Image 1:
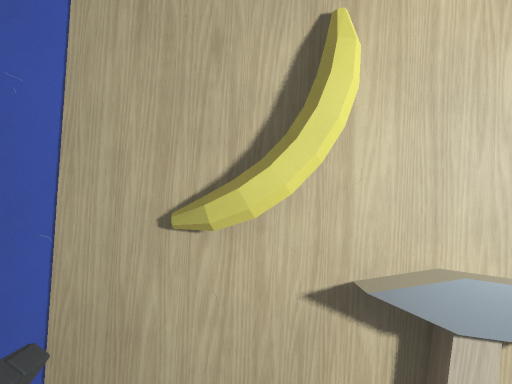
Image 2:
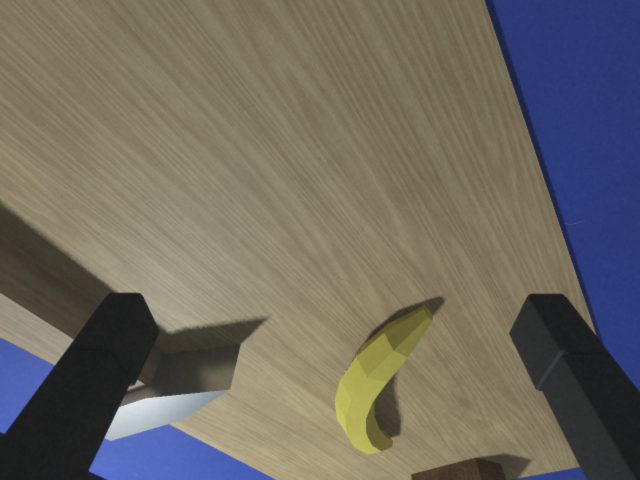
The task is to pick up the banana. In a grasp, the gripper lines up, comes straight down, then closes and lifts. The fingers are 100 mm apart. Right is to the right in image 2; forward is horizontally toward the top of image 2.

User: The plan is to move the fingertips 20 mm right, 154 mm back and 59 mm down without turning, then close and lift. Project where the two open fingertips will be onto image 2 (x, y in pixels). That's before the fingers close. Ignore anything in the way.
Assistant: (282, 396) and (431, 398)

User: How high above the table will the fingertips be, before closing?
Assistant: 8 mm

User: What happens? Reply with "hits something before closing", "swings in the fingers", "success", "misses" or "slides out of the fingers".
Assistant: success

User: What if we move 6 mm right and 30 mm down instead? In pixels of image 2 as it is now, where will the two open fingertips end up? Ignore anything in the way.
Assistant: (204, 247) and (498, 247)

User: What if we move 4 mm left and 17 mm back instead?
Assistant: (154, 350) and (482, 352)

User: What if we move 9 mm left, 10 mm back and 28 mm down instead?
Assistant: (168, 270) and (448, 270)
